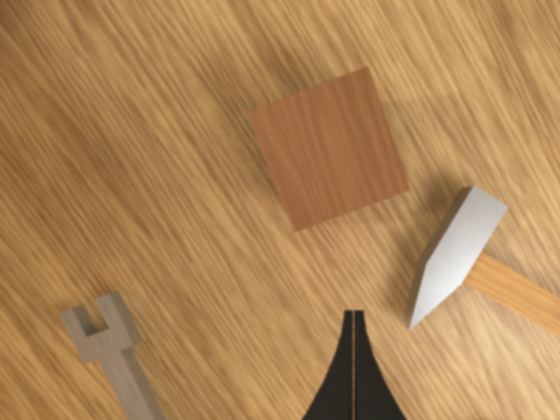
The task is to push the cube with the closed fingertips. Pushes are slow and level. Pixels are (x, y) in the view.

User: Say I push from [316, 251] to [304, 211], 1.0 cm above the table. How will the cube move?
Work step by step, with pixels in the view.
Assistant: In the view, it goes mostly up.
The center of mass is at [333, 159]. Projected to the push's height, it's at [335, 164].
The push's line passes left of the center of mass.
Pushing up, left of the center of mass, turns it clockwise.
Answer: It slides, and turns clockwise by about 15° (seen from above).
